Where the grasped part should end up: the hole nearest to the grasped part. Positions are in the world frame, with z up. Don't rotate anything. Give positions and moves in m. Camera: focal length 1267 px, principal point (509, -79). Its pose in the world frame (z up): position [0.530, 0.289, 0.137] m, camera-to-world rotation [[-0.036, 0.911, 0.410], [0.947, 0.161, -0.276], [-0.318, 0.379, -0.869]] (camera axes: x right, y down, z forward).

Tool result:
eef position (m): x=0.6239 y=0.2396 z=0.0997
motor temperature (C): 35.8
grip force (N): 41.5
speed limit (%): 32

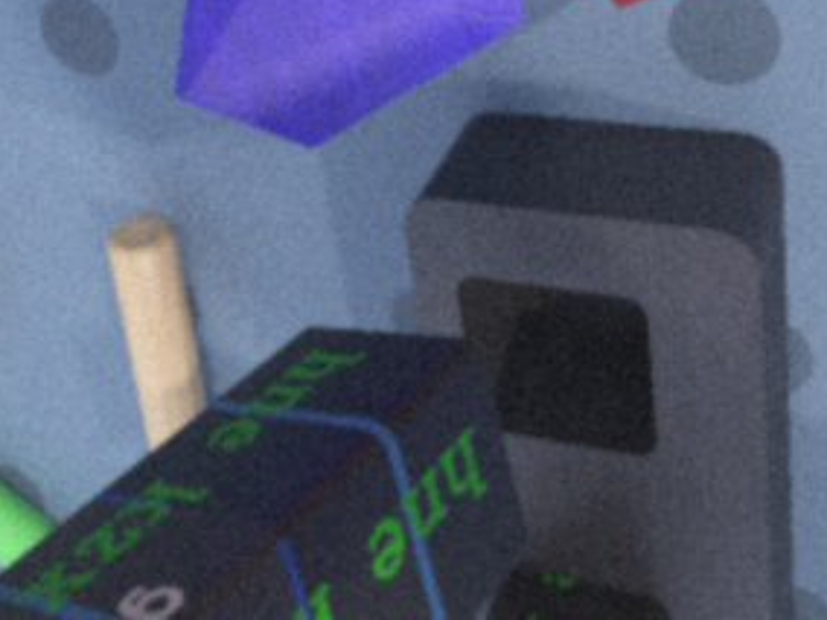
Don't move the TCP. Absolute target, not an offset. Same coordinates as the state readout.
x=0.6239 y=0.2396 z=0.0997

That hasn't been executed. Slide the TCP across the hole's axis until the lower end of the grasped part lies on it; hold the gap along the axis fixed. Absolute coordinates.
x=0.6378 y=0.2471 z=0.0997
